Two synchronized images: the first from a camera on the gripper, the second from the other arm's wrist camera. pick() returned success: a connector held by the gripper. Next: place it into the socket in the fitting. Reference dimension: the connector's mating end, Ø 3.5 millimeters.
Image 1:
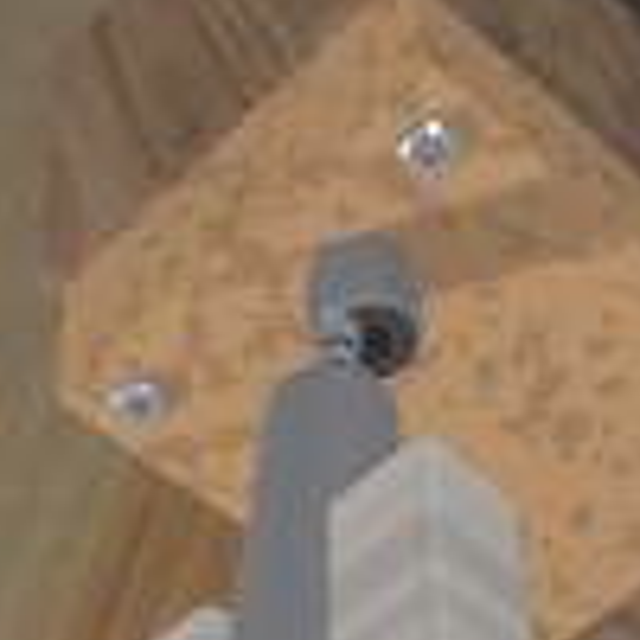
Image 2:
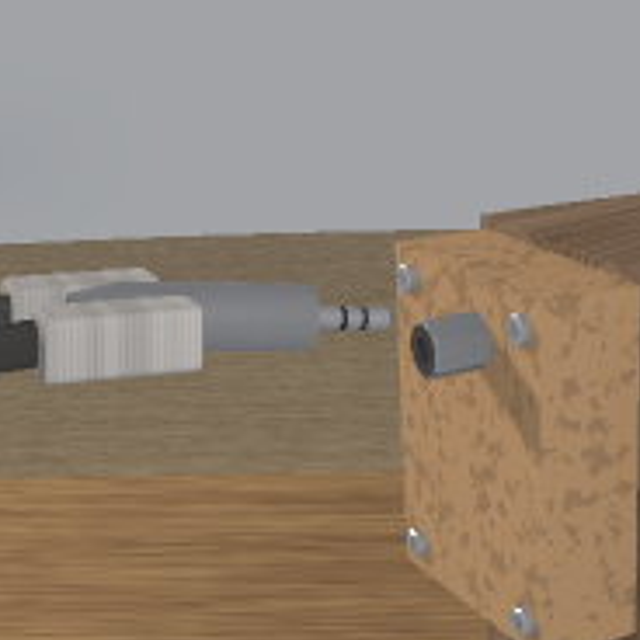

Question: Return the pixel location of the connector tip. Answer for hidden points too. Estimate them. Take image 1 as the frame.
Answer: (339, 330)
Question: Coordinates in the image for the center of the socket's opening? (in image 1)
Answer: (369, 343)
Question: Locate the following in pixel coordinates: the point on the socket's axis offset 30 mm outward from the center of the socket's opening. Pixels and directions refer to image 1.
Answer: (406, 583)
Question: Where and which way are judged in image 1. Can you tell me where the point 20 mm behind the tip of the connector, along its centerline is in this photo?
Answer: (327, 463)
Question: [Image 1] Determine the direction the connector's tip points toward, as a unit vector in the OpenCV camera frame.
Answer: [0.09, -0.34, 0.94]
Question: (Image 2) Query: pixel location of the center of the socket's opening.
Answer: (422, 350)
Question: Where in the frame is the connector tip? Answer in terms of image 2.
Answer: (387, 318)
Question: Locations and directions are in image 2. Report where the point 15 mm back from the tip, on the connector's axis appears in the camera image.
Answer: (300, 317)
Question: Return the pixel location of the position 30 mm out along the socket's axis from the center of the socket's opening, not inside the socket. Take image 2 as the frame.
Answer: (250, 385)
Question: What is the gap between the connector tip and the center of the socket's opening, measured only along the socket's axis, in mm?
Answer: 7.5
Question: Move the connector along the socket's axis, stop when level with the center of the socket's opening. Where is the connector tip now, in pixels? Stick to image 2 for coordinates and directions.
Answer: (430, 311)
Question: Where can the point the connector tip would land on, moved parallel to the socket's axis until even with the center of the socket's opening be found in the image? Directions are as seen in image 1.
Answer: (332, 277)
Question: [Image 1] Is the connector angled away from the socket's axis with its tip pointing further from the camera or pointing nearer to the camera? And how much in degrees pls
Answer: 9° further
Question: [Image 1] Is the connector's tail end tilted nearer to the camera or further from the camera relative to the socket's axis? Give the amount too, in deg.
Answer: 9° nearer
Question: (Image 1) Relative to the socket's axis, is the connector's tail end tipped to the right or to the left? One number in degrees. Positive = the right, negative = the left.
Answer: -6
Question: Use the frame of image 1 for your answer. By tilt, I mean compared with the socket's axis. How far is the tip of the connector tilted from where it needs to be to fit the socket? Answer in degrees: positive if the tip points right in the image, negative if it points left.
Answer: +6°
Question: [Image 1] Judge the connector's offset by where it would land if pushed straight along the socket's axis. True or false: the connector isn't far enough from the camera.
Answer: True
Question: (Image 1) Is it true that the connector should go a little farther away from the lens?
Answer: Yes
